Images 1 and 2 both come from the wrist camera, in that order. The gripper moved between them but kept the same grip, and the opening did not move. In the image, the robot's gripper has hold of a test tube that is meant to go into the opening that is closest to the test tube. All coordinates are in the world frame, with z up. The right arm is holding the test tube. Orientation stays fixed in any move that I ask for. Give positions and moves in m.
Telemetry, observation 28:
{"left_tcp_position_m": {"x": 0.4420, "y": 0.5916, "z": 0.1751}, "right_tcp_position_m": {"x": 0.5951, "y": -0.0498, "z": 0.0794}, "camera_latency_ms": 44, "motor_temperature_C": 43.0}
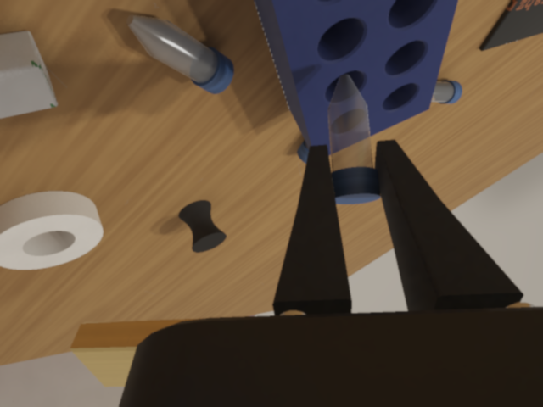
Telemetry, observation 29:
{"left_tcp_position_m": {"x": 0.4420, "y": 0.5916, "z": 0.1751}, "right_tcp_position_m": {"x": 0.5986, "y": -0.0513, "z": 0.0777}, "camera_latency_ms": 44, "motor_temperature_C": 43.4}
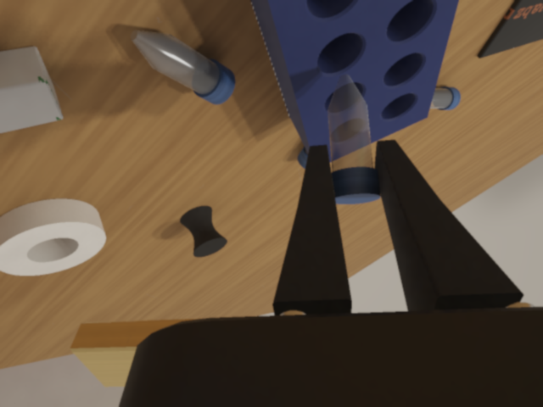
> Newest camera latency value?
44 ms
